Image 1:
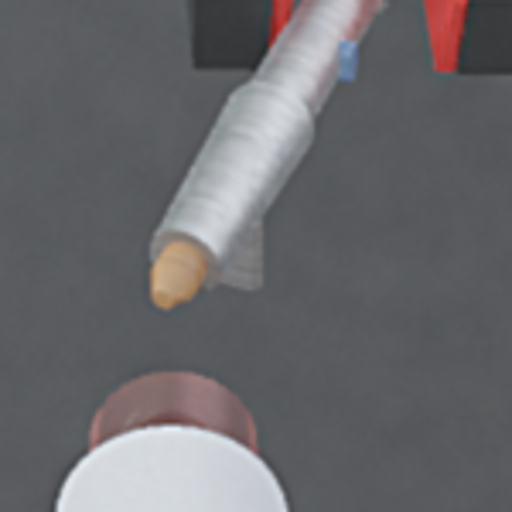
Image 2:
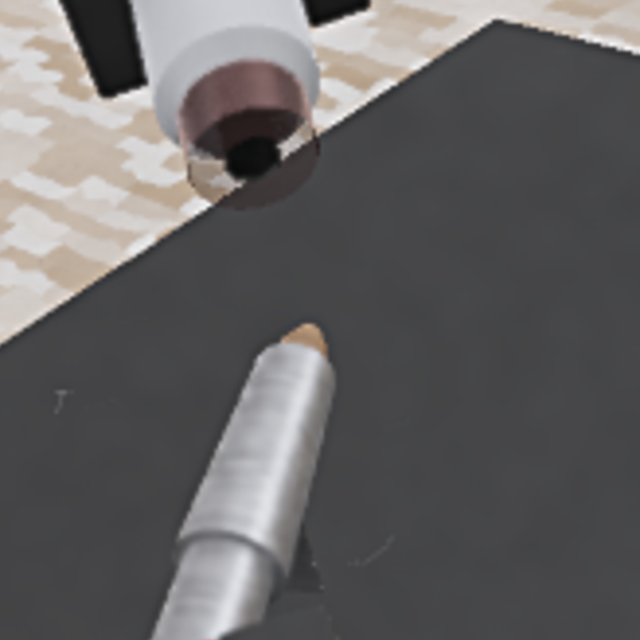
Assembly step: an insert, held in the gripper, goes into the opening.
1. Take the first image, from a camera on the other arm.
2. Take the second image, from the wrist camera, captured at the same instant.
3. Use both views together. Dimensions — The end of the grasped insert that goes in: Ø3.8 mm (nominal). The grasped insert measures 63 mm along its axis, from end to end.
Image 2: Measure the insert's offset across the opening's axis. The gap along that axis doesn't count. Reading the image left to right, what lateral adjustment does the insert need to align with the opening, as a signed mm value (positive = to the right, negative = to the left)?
-1.1 mm

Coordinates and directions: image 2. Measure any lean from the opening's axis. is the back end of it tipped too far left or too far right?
left

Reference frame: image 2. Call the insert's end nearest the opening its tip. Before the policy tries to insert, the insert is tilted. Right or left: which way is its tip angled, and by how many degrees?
Right, 23 degrees

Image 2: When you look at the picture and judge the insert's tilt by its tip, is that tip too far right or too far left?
The tip is too far right.

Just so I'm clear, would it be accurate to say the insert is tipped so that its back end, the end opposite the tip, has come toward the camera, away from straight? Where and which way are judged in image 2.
Yes

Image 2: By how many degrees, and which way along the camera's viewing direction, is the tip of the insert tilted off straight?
10° away from the camera

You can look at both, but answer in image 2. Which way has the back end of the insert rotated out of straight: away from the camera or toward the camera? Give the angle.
Toward the camera, 10°

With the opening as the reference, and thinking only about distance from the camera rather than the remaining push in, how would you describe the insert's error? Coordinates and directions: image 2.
Further from the camera than the target

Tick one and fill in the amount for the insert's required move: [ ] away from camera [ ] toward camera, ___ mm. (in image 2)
Toward camera, 0.9 mm

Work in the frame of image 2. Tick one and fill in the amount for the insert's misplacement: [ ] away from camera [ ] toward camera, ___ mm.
Away from camera, 0.9 mm
